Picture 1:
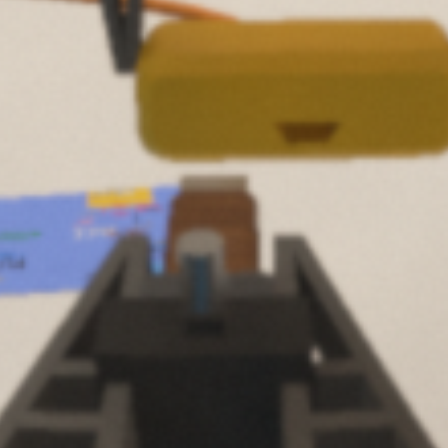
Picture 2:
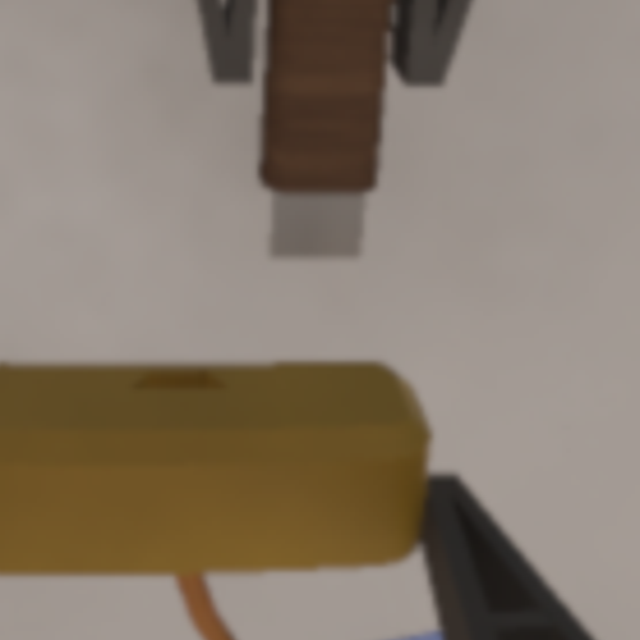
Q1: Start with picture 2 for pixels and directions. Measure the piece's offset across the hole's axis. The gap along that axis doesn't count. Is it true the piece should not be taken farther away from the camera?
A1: Yes

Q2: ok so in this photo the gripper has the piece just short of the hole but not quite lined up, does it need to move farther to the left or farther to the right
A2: farther to the left
